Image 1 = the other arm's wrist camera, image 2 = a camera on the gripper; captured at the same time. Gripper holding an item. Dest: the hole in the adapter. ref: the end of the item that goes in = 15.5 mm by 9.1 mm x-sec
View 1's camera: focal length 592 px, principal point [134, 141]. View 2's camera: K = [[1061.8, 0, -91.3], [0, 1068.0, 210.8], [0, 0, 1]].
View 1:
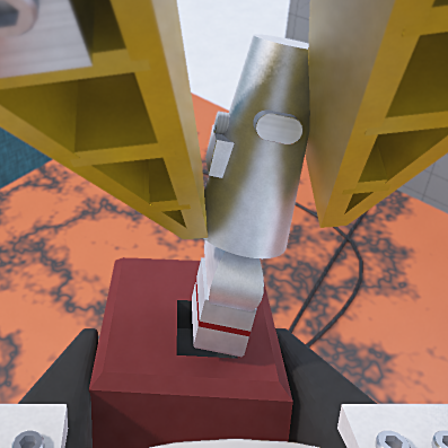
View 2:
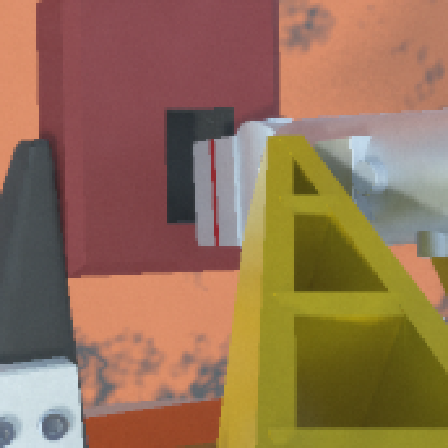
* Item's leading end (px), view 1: [215, 328]
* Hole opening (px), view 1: [205, 327]
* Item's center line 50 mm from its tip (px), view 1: [281, 72]
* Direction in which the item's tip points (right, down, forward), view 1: [-0.18, 0.94, 0.29]
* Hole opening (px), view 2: [200, 165]
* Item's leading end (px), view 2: [219, 194]
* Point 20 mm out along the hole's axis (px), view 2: [263, 162]
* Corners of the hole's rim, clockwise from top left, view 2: [164, 108], [234, 107], [236, 222], [167, 224]
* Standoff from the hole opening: 0.30 cm
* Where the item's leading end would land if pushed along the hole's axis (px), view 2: [210, 193]
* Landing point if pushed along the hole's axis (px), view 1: [214, 341]

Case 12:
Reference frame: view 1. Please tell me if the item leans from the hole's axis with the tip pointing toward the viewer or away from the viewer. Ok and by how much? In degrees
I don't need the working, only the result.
Toward, 4 deg

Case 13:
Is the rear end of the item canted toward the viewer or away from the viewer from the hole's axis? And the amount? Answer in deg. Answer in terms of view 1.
Away, 4 deg

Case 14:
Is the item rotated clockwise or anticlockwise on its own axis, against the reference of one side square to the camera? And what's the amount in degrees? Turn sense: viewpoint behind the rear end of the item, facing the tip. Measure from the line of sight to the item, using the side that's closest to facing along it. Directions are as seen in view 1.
Anticlockwise, 12 deg

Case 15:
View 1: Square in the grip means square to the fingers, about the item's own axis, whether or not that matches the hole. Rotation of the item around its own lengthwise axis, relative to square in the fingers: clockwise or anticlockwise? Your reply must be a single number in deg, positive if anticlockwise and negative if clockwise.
2

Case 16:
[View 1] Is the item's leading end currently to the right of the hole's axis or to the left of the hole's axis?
Right

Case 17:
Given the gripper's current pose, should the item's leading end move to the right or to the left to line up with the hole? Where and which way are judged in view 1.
Left

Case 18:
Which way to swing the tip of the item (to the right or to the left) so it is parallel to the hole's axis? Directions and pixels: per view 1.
Right

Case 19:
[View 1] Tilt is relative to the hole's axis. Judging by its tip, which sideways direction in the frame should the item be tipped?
Right

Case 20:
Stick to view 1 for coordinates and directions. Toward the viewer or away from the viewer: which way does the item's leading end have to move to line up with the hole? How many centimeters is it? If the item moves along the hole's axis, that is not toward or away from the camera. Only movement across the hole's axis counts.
Away, 0.42 cm

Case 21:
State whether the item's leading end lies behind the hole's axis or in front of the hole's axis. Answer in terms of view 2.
Behind

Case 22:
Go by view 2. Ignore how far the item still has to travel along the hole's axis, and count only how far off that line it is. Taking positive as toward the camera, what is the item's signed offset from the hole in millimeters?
-1.6 mm
